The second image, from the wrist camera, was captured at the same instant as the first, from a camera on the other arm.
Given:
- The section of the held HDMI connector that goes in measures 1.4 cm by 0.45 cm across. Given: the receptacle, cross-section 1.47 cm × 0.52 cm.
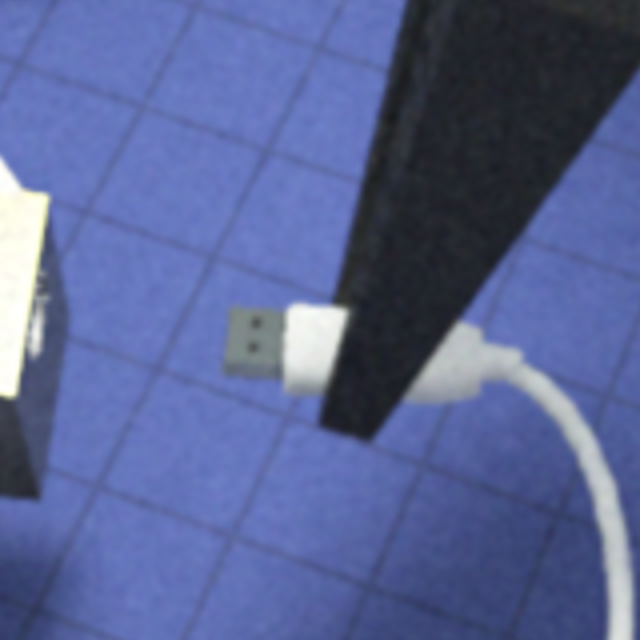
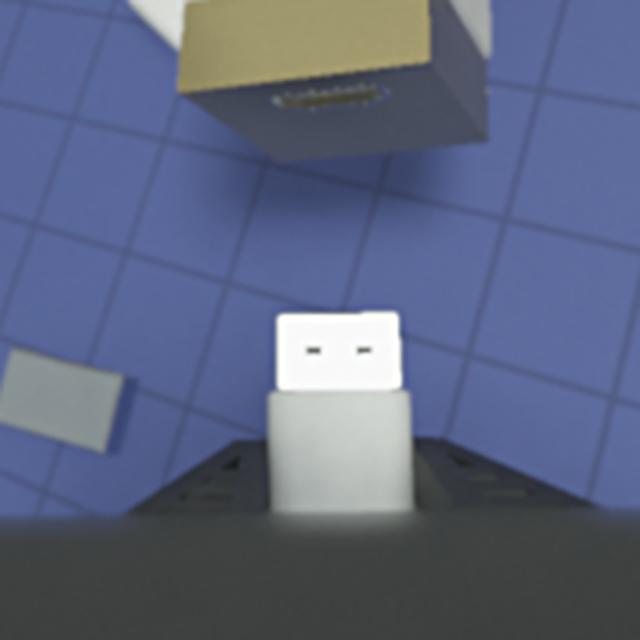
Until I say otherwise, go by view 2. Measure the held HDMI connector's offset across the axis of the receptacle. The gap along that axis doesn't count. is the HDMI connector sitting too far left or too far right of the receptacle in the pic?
too far right
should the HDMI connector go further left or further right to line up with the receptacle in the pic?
further left
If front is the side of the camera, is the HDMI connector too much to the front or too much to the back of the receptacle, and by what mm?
Too much to the back, 3.5 mm.
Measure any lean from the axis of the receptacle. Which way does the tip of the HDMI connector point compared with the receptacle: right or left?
Left
